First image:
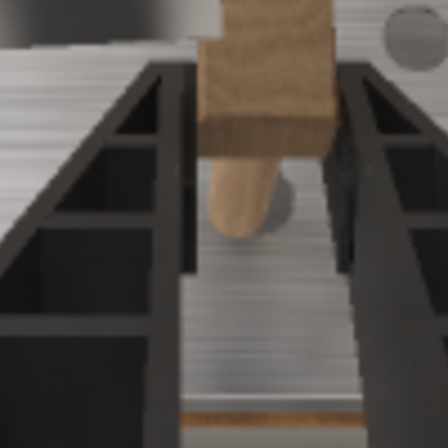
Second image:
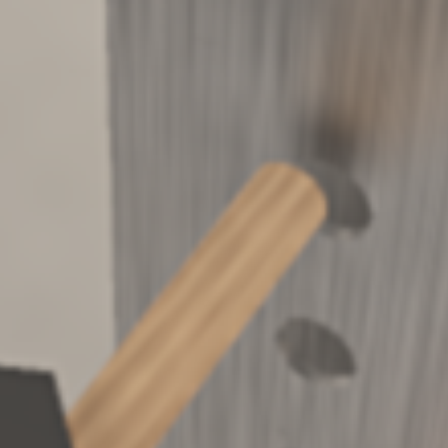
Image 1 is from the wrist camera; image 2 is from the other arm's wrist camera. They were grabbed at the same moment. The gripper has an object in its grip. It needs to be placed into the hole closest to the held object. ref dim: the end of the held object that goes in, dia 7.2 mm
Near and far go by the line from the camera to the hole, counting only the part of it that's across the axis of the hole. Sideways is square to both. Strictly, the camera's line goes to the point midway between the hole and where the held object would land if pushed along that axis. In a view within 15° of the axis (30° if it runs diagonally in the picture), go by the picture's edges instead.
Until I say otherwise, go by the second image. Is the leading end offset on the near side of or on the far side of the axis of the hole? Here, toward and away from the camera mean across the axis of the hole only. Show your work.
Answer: The second image: leading end at (289,195), hole at (328,200)
The first image: leading end at (237,207), hole at (258,198)
Let g be the gap along the axis, d the offset away from the second image's camera, and s the offset to the right in the second image
s ≈ -2.9 mm
In the second image it looks 1.7 mm out along the axis: 0.76 g + 0.65 d + 0.01 s = 1.7
In the first image it looks -2.3 mm across the axis (right is positive): 0.98 d + 0.22 s = -2.3
Solving: g = 3.7 mm, d = -1.7 mm
=> Near side

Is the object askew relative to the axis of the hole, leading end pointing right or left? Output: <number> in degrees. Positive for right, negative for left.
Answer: -2

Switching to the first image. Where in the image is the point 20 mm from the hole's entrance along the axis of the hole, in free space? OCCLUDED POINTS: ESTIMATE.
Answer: (266,157)

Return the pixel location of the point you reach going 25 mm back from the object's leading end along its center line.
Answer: (248,150)

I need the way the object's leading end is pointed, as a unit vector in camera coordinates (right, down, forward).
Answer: [-0.02, 0.40, 0.92]

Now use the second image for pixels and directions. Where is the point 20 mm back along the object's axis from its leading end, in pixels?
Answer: (177,343)

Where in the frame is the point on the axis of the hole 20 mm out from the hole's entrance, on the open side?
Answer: (215,341)

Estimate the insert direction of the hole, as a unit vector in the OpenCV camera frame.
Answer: [0.49, -0.65, 0.58]

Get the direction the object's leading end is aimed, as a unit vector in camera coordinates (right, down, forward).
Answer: [0.47, -0.67, 0.57]

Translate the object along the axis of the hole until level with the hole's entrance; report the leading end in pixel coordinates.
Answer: (310,170)

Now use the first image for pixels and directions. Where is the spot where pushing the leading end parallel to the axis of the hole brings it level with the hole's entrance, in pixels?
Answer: (236,214)
